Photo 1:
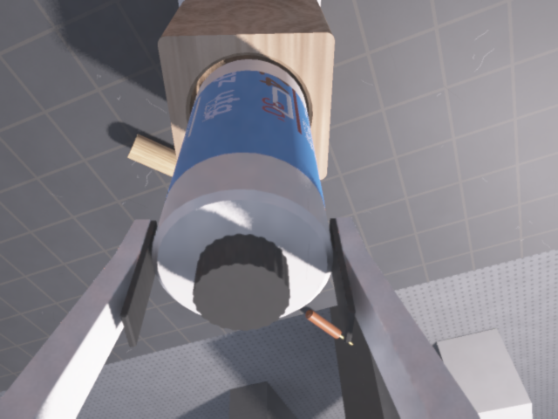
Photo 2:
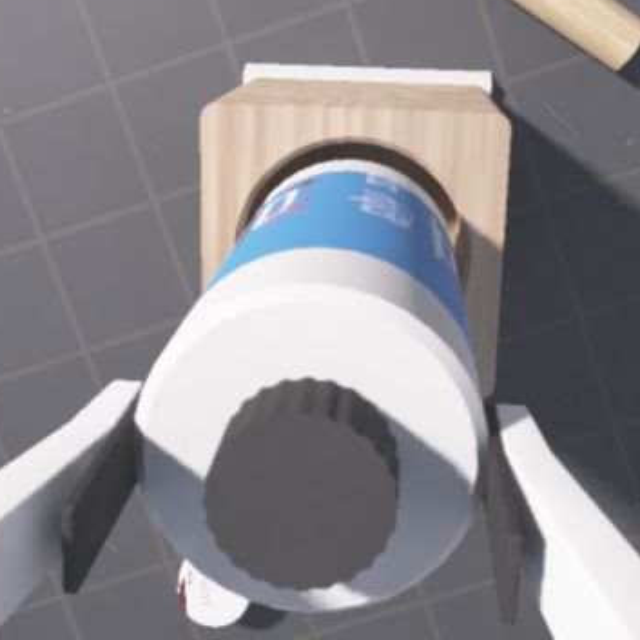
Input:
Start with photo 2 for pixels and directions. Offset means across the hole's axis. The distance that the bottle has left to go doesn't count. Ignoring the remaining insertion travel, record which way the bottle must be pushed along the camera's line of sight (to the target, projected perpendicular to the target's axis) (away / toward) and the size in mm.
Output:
Toward, 1.8 mm
